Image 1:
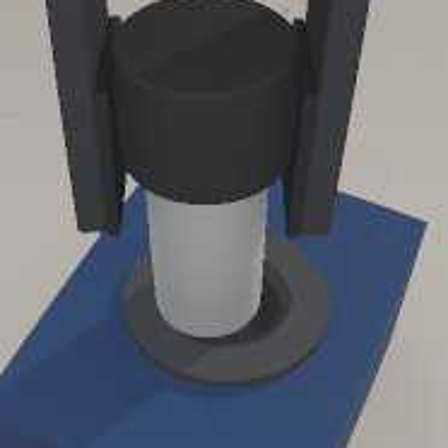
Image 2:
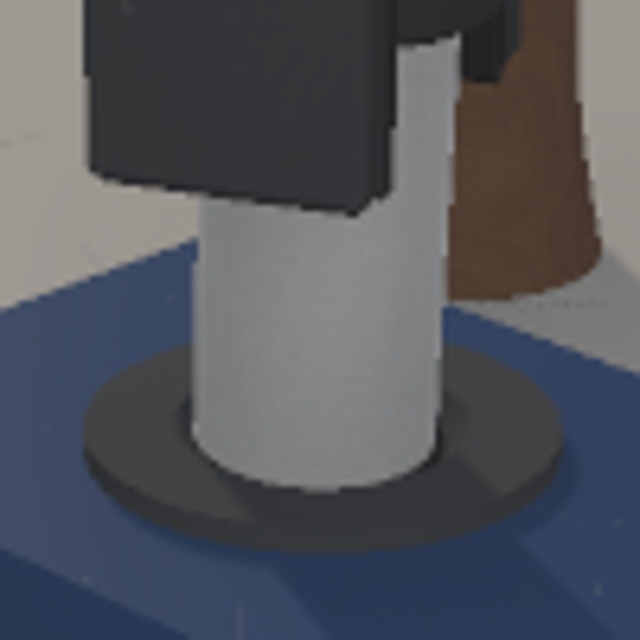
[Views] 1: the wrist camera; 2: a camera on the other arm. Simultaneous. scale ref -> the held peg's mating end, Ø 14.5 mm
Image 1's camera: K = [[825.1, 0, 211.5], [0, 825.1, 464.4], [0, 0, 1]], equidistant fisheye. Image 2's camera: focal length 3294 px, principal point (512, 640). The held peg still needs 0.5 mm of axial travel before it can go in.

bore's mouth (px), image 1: (226, 295)
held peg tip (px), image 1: (208, 294)
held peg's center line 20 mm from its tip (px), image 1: (206, 193)
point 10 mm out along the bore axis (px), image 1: (229, 246)
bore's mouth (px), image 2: (323, 421)
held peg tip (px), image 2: (314, 431)
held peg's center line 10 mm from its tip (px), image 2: (320, 278)
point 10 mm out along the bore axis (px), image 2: (324, 267)
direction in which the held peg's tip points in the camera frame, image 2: [-0.07, 0.86, 0.51]
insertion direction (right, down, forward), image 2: [-0.03, 0.88, 0.48]
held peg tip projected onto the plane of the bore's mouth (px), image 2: (314, 439)
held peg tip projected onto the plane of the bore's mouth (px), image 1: (208, 297)
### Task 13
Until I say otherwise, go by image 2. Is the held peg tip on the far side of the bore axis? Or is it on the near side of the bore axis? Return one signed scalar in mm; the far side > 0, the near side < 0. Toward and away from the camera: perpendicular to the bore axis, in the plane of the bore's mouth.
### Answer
-3
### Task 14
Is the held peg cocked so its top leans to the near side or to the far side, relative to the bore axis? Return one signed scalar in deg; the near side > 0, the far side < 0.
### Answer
2
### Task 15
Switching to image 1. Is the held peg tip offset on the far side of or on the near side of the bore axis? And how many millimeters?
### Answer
0 mm
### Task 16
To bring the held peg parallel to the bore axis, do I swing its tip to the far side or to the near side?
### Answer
near side
